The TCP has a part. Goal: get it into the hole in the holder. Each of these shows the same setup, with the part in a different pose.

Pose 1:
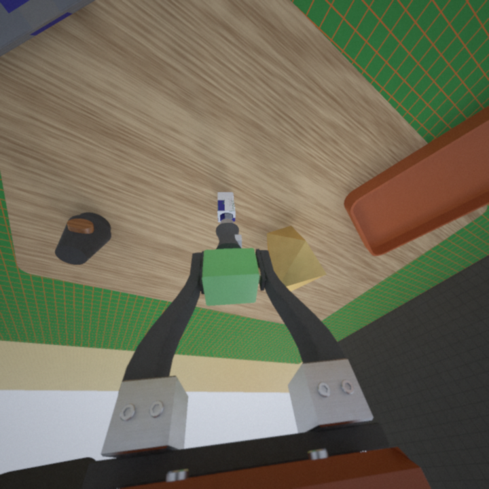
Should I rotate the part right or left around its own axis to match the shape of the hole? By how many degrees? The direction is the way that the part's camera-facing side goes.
0°

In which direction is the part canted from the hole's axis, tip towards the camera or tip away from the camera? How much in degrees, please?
0°

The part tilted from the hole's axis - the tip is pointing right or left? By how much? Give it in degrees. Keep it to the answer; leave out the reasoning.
0°

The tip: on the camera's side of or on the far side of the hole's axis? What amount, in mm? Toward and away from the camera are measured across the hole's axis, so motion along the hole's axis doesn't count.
0.0 mm

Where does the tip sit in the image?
[226, 222]

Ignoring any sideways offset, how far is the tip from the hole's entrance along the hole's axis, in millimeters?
7.3 mm

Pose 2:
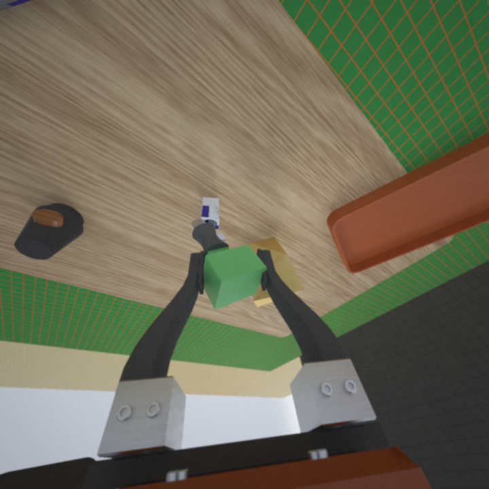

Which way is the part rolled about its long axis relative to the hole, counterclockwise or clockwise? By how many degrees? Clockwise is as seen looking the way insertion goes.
4° clockwise

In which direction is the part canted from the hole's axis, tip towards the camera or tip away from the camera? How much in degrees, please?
1° towards

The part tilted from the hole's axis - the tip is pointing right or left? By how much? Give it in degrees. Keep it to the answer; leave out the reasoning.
26° left

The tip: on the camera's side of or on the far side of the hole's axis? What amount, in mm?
3.6 mm to the camera's side

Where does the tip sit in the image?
[197, 222]

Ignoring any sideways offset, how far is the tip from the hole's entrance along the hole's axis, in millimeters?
5.0 mm

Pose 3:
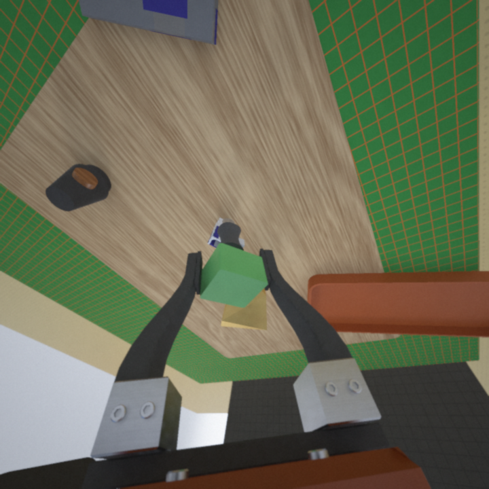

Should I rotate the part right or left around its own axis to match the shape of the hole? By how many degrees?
0°

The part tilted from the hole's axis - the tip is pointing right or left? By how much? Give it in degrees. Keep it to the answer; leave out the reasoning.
14° left

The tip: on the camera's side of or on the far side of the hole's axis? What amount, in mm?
29.5 mm to the camera's side

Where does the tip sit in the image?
[228, 222]

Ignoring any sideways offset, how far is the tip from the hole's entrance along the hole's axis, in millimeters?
5.5 mm

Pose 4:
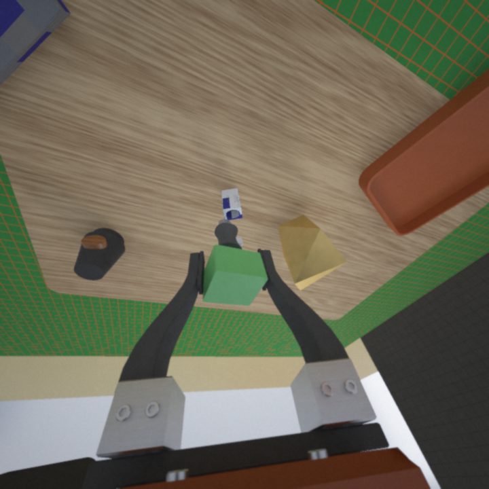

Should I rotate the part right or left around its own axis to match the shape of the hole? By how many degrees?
28° left

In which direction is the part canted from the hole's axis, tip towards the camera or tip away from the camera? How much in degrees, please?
0°

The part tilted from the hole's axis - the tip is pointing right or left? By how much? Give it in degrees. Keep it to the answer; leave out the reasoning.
2° left

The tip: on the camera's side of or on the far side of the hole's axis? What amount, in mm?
5.0 mm to the far side

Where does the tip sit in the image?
[225, 222]

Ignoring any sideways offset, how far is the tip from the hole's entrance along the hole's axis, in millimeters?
3.0 mm

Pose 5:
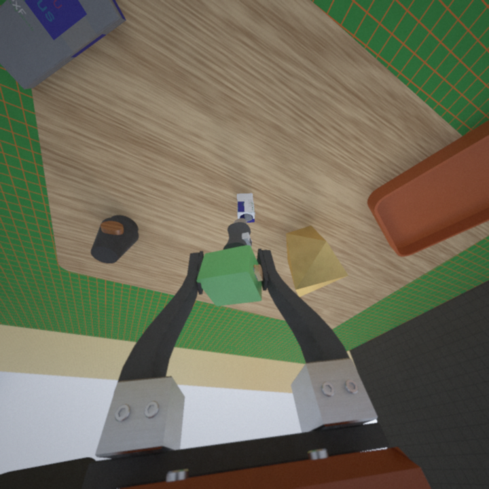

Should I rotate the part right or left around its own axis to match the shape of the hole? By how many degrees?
17° right

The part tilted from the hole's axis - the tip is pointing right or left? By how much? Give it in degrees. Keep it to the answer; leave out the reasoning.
6° right

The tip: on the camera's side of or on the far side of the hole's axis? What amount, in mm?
2.7 mm to the camera's side

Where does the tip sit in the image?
[240, 221]

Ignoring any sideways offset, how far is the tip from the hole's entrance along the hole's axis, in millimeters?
8.7 mm

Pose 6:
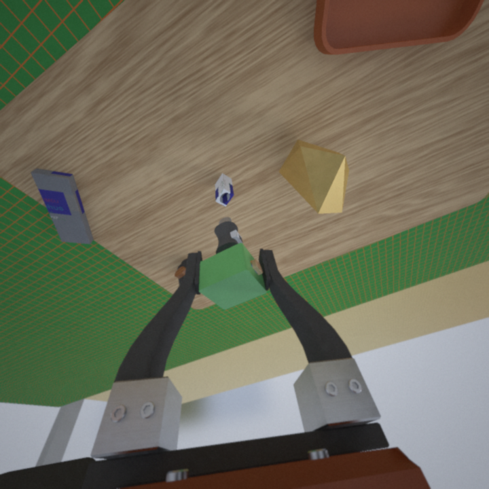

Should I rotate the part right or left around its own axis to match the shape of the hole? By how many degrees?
27° left

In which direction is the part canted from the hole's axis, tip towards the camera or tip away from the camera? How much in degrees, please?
1° towards

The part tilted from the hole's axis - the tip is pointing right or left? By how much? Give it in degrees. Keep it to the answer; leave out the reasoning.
2° left

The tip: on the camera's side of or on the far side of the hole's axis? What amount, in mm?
3.3 mm to the far side

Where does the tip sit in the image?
[225, 221]

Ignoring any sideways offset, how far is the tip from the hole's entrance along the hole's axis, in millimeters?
27.6 mm
